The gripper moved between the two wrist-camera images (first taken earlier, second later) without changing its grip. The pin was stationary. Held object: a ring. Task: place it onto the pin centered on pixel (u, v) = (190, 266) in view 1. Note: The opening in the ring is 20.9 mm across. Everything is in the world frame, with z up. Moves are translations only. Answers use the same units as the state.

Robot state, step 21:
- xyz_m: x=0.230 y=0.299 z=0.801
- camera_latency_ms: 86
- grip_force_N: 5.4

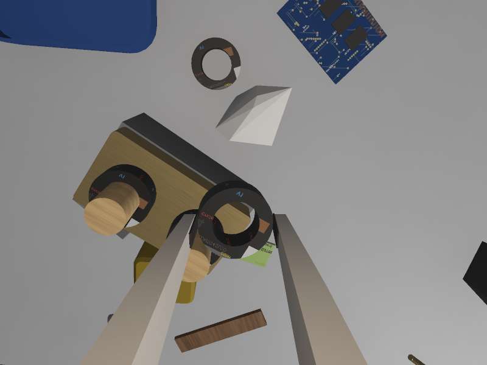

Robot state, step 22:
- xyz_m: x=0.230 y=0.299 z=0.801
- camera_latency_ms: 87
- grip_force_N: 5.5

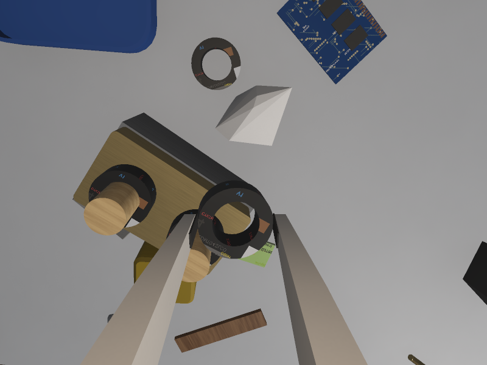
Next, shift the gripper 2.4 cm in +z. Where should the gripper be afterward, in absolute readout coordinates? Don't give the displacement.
x=0.230 y=0.299 z=0.825
